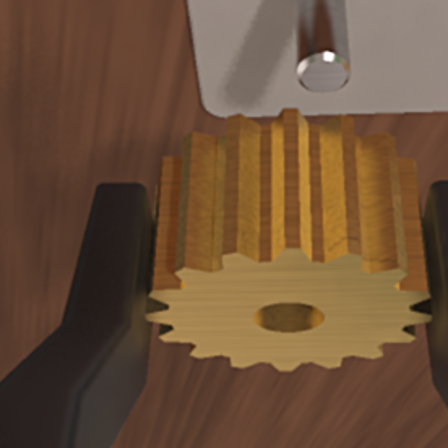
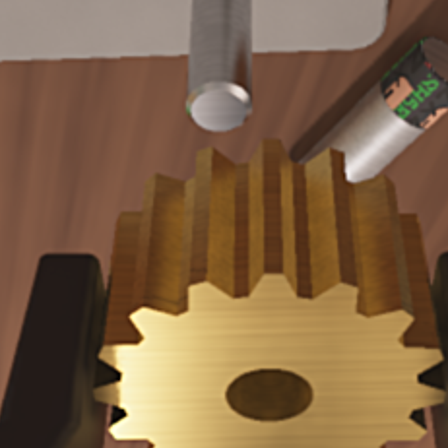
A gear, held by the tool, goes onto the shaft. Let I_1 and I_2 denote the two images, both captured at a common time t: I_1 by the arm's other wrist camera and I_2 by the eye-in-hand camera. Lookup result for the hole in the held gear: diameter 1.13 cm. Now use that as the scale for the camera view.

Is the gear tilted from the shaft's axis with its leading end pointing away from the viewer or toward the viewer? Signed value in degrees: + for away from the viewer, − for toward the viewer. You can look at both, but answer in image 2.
5.7
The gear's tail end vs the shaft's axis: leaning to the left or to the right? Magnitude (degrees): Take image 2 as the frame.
Left, 0.1°
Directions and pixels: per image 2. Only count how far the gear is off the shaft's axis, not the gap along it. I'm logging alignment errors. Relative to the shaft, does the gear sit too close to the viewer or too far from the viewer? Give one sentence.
It sits too far from the viewer.
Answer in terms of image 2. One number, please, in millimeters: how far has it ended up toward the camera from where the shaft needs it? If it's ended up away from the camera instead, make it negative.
-1.6 mm
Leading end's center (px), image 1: [287, 189]
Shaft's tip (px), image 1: [324, 76]
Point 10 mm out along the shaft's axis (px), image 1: [326, 114]
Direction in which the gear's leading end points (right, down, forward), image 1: [0.00, -0.84, 0.54]
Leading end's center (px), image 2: [267, 261]
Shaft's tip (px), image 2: [218, 111]
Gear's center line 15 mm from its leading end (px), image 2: [268, 341]
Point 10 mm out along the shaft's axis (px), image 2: [217, 156]
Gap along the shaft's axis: 29.4 mm
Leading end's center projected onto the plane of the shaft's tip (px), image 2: [265, 119]
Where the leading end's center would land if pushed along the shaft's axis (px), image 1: [285, 70]
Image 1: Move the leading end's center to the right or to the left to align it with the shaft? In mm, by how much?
Right, 7.4 mm
